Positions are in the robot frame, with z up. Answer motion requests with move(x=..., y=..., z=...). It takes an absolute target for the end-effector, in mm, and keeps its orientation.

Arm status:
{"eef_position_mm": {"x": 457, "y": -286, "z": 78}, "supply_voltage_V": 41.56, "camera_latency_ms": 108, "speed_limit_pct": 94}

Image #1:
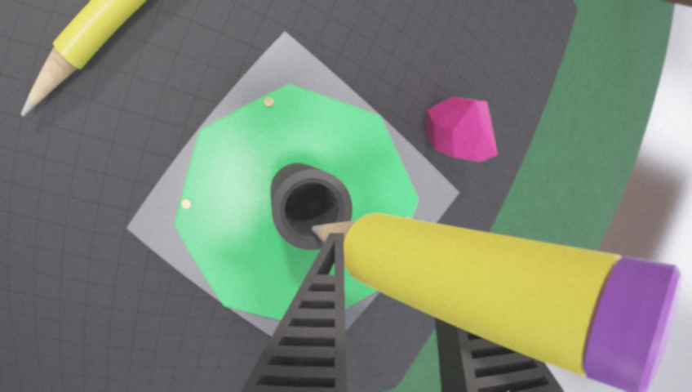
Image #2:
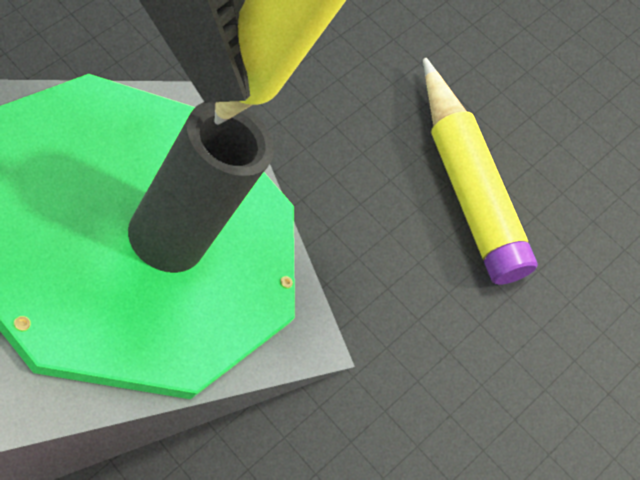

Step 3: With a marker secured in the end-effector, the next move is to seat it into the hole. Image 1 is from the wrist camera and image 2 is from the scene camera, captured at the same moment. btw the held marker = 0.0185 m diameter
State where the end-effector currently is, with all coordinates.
{"x": 457, "y": -286, "z": 78}
